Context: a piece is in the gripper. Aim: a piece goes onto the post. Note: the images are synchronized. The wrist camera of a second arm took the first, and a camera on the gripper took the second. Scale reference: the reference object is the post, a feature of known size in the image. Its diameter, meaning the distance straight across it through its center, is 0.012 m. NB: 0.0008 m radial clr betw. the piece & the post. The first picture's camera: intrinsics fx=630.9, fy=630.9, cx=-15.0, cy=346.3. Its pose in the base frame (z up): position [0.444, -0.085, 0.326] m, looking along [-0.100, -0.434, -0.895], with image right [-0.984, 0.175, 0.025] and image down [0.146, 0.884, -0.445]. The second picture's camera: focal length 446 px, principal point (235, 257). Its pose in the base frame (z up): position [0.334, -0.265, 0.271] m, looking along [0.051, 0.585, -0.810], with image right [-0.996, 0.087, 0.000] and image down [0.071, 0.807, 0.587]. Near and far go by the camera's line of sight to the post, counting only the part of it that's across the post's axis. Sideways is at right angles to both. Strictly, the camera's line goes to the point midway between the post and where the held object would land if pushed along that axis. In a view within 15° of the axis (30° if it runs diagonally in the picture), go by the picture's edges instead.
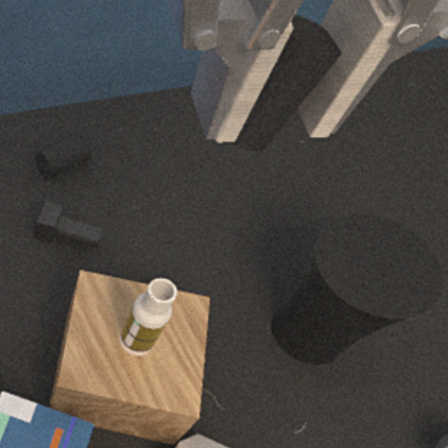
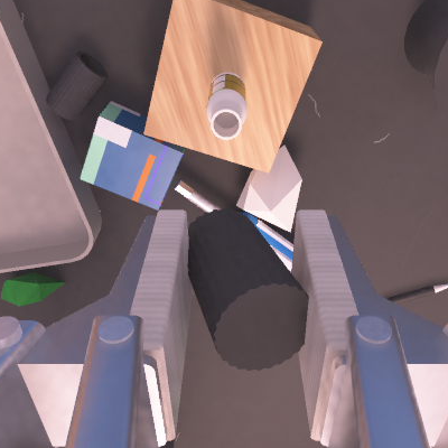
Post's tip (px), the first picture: (162, 290)
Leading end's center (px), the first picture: (240, 131)
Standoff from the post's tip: 85.2 mm
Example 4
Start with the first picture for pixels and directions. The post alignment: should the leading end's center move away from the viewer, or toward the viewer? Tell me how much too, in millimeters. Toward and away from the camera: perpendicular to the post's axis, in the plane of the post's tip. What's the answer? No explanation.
2.3 mm toward
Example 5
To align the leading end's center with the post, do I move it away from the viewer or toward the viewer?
Toward
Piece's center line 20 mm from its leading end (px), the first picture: (285, 71)
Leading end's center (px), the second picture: (219, 245)
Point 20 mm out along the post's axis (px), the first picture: (176, 263)
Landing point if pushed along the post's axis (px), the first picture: (161, 284)
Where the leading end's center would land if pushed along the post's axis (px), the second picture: (226, 117)
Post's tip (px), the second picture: (226, 124)
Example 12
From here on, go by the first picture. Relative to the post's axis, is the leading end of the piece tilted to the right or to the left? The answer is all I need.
Left
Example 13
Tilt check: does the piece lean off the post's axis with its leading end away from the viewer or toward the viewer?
Toward
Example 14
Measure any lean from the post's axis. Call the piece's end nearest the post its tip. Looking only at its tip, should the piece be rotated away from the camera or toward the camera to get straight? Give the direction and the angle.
Away from the camera, 14°
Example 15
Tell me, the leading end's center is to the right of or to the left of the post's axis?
Left
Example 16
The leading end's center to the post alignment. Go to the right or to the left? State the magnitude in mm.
1.6 mm right
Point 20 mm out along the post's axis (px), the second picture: (225, 145)
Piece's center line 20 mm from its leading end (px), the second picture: (246, 294)
